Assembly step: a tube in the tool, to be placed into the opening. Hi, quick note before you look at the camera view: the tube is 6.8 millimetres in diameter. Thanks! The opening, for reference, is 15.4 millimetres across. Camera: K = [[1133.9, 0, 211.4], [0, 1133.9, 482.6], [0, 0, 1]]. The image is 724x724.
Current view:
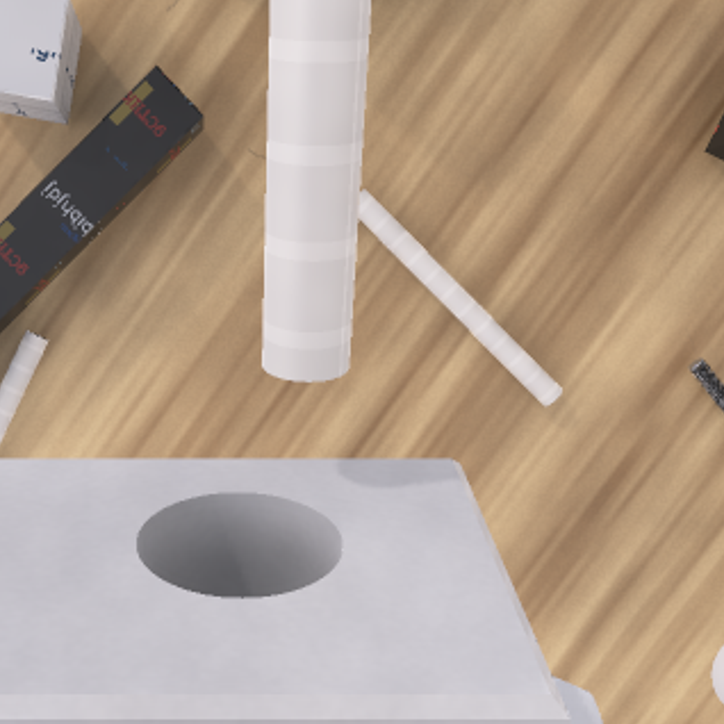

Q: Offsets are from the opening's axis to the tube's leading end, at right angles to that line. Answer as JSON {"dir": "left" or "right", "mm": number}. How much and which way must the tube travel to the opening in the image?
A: {"dir": "left", "mm": 4.6}
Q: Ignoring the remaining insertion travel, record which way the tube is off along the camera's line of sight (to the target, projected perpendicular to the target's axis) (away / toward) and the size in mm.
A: Away, 10.3 mm
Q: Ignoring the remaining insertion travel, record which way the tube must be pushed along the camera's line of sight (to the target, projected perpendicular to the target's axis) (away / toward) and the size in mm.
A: Toward, 10.3 mm
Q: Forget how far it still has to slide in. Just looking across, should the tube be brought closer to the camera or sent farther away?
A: closer
